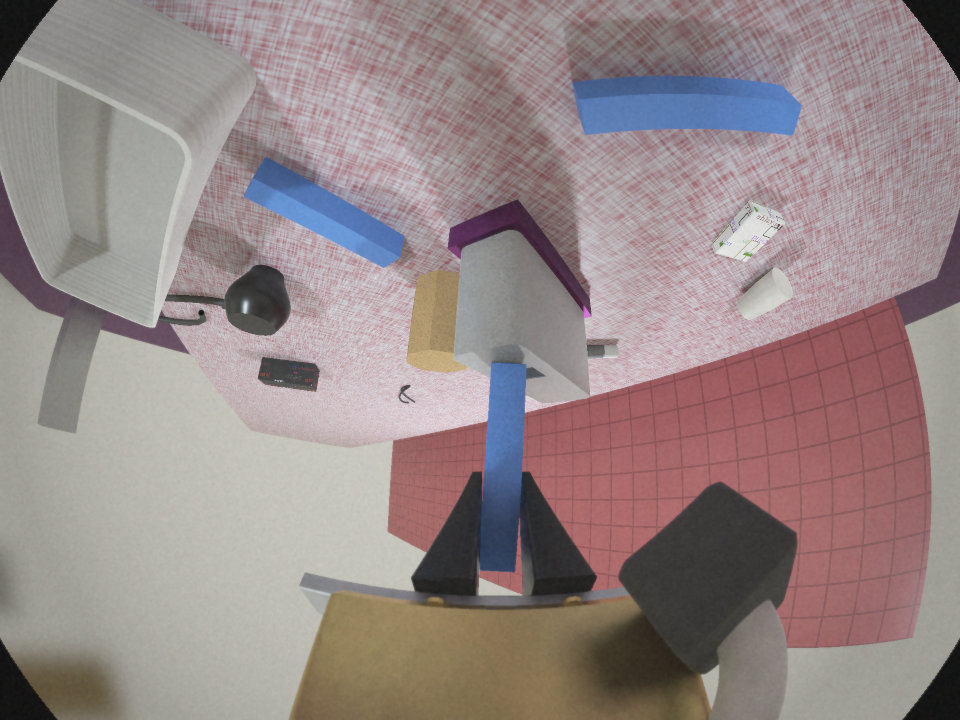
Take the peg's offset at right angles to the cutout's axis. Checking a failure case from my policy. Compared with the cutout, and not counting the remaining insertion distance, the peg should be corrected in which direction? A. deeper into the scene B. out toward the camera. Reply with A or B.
A
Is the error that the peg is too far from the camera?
No
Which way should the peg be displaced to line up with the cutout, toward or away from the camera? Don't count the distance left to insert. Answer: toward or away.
away
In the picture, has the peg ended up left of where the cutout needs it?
Yes
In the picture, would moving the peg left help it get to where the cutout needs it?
No
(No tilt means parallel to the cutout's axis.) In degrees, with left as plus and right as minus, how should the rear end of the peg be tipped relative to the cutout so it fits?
-2.0°
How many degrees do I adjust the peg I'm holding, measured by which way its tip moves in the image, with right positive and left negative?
-2.0°
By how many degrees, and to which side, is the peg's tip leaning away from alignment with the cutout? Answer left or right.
2.0 degrees, right
